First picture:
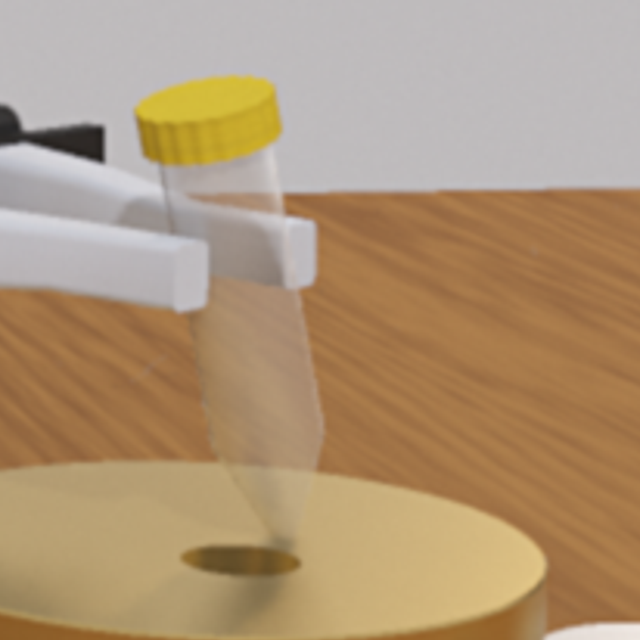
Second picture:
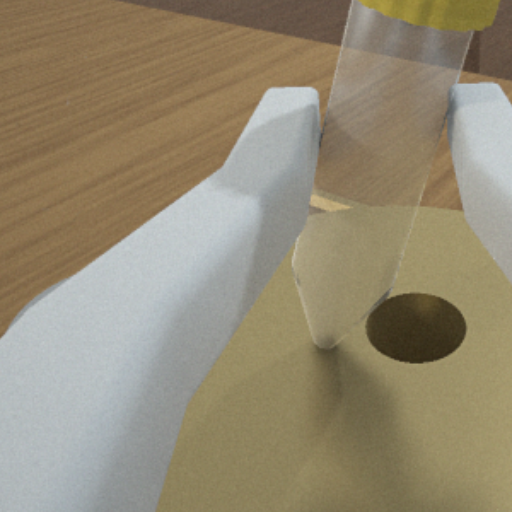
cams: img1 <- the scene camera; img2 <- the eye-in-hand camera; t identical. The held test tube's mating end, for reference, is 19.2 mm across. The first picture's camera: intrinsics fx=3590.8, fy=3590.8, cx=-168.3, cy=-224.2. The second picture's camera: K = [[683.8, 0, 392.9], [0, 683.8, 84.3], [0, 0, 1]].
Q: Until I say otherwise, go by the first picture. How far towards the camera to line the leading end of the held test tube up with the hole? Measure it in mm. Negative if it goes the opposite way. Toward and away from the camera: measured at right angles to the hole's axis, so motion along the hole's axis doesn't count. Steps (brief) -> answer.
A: The first picture: leading end at x=285, y=532, hole at x=240, y=560
The second picture: leading end at x=324, y=339, hole at x=415, y=325
Let g be the gap along the axis, d the offset away from the first picture's camera, and s the offset to the right in the first picture
s ≈ 7.3 mm
In the first picture it looks 5.0 mm out along the axis: 0.97 g + 0.25 d = 5.0
In the second picture it looks -17.6 mm across the axis (right is positive): -0.78 d - 0.63 s = -17.6
Solving: g = 0.9 mm, d = 16.7 mm
Answer: 16.7
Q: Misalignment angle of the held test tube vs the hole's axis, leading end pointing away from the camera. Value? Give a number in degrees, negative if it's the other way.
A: 10
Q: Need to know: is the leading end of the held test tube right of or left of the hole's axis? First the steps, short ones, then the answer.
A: Leading end at x=285, y=532, hole at x=240, y=560
Gap along the axis ≈ 0.8 mm
Pushed straight in, it lands at x=285, y=537
Its miss has a component of 43.9 px right
Scale that way ≈ 5.98 px/mm
Offset = 43.9 / 5.98 = 7.3 mm
Answer: right
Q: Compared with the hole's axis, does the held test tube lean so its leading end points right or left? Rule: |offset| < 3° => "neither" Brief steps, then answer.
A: Leading end at x=285, y=532
50 mm back along its center line: x=234, y=258
If it were straight, that would be at x=293, y=242
The difference has a component of 58.8 px left
At about 5.96 px/mm, that's 58.8 / 5.96 = 9.9 mm
Its upper end leans asin(9.9 / 50) = 11° that way, so its leading end points right
Answer: right
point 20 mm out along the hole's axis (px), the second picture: x=415, y=241
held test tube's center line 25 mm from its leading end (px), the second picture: x=352, y=237
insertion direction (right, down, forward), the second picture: [0.01, 0.93, 0.37]
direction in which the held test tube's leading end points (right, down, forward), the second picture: [-0.24, 0.88, 0.41]
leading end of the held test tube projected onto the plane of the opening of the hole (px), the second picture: x=325, y=342
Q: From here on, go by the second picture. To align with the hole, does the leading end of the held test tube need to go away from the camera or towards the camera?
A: away
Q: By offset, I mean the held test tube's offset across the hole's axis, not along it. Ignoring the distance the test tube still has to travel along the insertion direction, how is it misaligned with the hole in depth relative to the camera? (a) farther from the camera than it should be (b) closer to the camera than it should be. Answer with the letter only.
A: b
